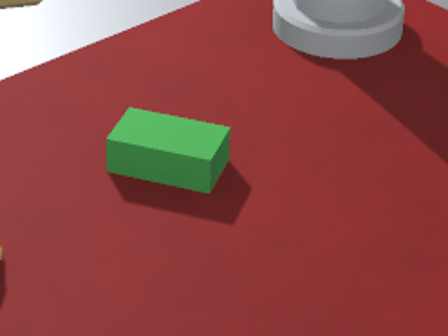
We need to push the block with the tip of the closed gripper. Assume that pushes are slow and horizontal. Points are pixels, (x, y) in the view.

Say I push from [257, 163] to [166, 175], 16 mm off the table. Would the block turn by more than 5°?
Yes
